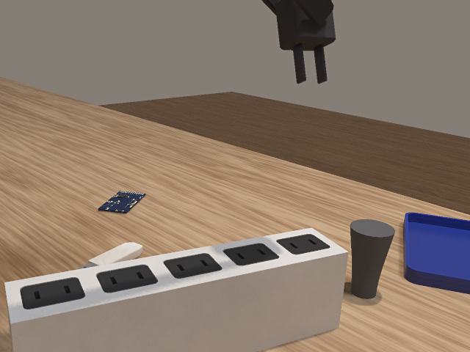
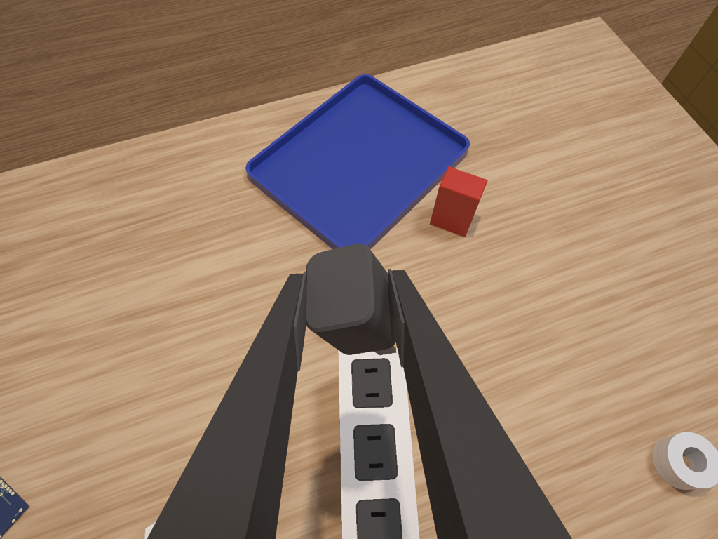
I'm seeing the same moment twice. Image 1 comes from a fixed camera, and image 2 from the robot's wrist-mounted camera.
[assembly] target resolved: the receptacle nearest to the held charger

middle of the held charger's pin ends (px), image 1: (312, 82)
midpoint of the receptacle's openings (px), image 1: (302, 243)
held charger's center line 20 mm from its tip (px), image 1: (307, 43)
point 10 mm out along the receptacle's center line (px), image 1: (304, 227)
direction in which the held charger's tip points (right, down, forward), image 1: [0.11, 0.99, -0.03]
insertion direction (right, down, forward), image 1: [-0.05, 0.95, 0.31]
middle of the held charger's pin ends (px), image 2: (386, 334)
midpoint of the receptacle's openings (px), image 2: (371, 382)
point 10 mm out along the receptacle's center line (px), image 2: (372, 377)
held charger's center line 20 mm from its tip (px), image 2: (366, 314)
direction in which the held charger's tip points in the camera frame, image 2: [0.36, 0.43, 0.83]
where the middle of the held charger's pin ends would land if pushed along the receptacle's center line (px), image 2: (376, 393)
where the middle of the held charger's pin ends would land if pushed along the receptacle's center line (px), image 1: (296, 246)
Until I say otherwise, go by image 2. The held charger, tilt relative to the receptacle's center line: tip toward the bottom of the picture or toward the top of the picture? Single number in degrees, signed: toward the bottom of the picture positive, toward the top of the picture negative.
0
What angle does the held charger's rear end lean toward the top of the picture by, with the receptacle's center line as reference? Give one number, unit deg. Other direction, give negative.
0
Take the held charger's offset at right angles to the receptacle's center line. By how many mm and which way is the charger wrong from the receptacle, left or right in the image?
2.4 mm right
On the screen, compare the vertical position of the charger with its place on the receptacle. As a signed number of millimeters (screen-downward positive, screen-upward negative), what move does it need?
-5.5 mm
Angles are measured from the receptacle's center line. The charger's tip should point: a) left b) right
a
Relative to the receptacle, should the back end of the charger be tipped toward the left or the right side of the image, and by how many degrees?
Toward the right side, 22 degrees
